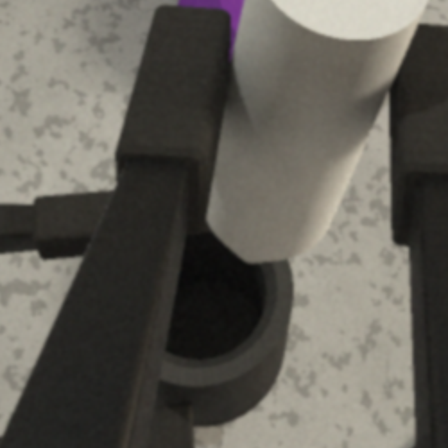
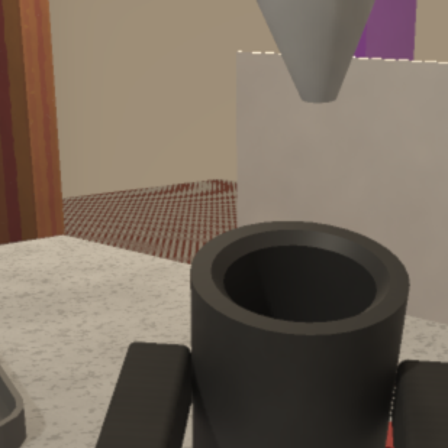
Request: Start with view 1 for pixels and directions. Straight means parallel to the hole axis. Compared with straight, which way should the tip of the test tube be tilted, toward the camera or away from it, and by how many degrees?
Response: Away from the camera, 6°
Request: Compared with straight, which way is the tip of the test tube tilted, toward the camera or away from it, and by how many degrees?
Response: Toward the camera, 6°
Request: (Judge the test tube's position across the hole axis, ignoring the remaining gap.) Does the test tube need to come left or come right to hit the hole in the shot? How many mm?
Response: Left, 6.6 mm
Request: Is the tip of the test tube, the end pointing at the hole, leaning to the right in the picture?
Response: No
